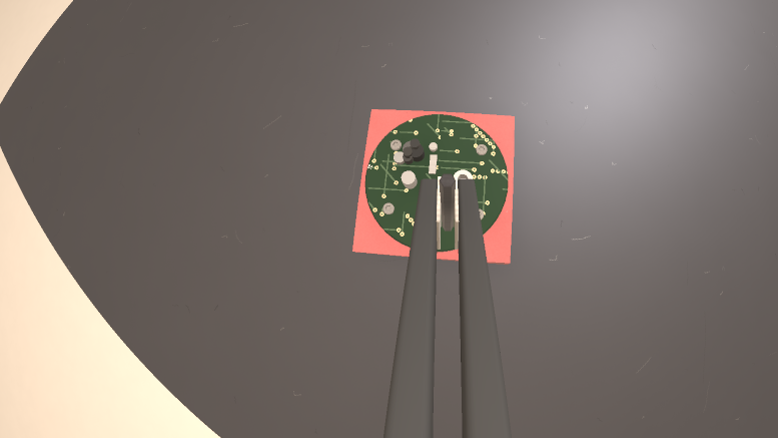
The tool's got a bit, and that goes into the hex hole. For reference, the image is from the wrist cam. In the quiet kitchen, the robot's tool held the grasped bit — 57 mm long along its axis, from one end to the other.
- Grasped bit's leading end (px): x=447, y=226
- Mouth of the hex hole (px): x=462, y=179
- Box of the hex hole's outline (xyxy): [457, 174, 468, 184]
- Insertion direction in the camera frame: [0.03, 0.24, 0.97]
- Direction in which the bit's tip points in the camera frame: [0.00, 0.29, 0.96]
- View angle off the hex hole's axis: 17°
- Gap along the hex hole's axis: 2 mm
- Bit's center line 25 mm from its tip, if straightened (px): x=445, y=213
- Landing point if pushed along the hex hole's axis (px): x=447, y=227
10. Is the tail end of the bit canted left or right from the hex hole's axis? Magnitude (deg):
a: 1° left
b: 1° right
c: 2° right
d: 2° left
c
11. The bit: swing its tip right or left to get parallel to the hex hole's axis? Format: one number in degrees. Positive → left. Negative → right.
-2
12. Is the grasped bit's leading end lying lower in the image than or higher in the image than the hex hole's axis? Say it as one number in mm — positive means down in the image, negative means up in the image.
21
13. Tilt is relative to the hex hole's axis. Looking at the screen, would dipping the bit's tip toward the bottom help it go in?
No
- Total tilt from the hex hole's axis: 3°
